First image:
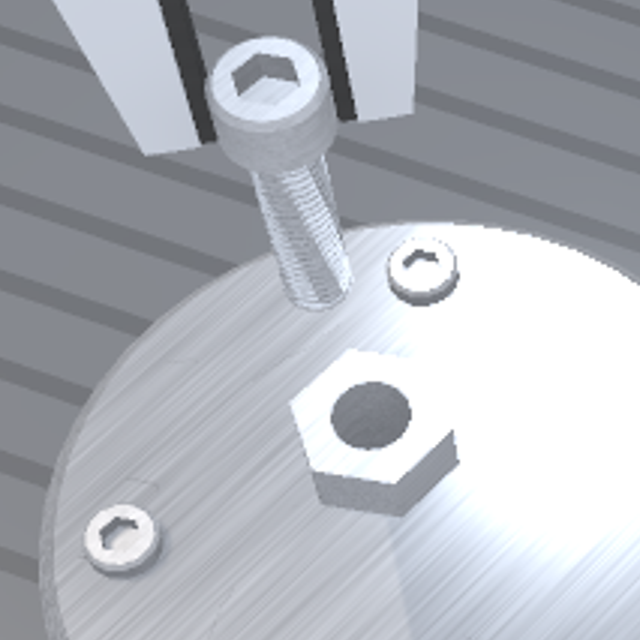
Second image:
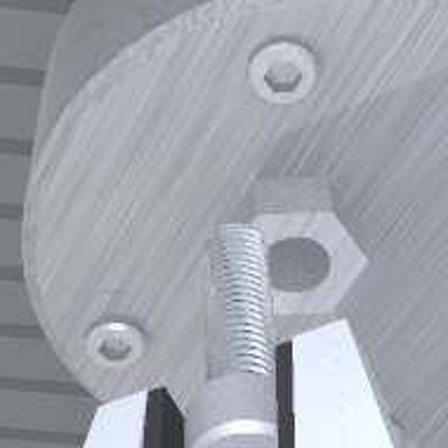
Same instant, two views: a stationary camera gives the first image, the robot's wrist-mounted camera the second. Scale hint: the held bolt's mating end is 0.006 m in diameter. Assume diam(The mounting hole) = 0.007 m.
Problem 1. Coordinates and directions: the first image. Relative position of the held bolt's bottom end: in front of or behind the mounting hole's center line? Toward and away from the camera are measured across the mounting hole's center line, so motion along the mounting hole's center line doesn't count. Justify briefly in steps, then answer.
The first image: tip at [318, 284], mounting hole at [371, 415]
The second image: tip at [235, 247], mounting hole at [295, 265]
Let g be the gap along the axis, d the offset away from the first image's camera, and s the offset to the right in the first image
s ≈ -1.7 mm
In the first image it looks 12.0 mm out along the axis: 0.53 g + 0.85 d + 0.01 s = 12.0
In the second image it looks -2.2 mm out along the axis: 0.62 g - 0.73 d - 0.3 s = -2.2
Solving: g = 7.1 mm, d = 9.7 mm
Answer: behind
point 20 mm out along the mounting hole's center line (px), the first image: [339, 285]
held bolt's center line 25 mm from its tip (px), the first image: [271, 100]
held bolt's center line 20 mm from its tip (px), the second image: [243, 400]
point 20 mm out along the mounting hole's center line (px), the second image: [310, 406]
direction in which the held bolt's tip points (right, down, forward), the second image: [-0.02, -0.61, 0.79]
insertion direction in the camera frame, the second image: [-0.02, -0.61, 0.79]
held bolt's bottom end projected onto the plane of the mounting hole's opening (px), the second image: [233, 202]
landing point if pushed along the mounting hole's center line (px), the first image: [330, 330]
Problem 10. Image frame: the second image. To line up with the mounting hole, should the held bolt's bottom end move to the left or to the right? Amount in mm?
right, 5.5 mm
